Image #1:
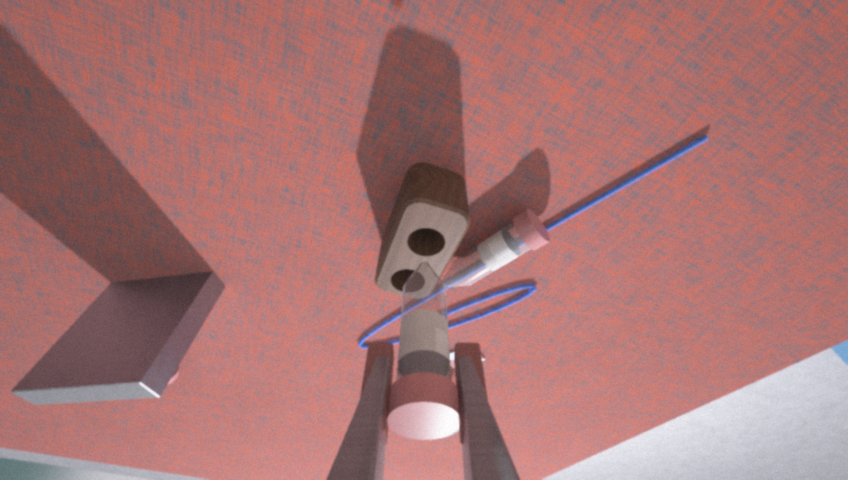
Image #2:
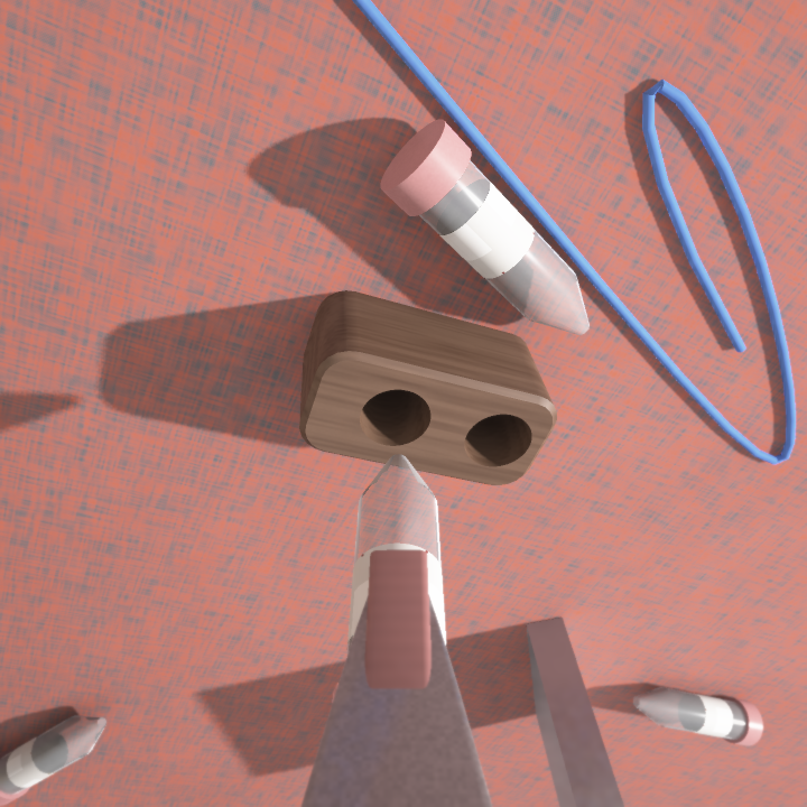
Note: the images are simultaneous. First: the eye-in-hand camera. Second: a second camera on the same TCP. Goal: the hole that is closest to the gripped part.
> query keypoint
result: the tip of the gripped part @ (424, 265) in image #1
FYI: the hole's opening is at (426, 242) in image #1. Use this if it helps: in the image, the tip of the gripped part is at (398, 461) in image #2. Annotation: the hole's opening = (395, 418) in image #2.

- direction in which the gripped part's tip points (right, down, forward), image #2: [0.00, -0.57, 0.82]
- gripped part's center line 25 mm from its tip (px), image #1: (424, 303)
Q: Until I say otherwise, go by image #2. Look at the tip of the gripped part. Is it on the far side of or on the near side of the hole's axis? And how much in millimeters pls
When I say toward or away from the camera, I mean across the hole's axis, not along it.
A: far side, 0.4 mm
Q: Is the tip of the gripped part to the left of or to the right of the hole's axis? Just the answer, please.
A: left
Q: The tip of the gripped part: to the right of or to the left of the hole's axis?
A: left
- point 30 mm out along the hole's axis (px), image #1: (424, 285)
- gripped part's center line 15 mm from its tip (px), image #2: (397, 501)
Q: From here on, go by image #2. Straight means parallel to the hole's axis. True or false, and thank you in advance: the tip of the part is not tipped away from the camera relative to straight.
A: False
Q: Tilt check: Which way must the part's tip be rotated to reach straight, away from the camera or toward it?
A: The tip must be rotated 2° toward the camera.
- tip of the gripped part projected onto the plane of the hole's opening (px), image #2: (393, 419)
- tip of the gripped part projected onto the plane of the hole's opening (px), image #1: (425, 241)
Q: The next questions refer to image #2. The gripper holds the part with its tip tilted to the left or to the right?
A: The tip is tilted to the right.
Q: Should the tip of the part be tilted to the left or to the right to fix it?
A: The tip should be tilted to the left.
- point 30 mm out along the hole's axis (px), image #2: (405, 493)
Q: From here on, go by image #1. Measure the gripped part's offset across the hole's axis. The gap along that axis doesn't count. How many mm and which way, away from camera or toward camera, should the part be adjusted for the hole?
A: 0.7 mm away from the camera.
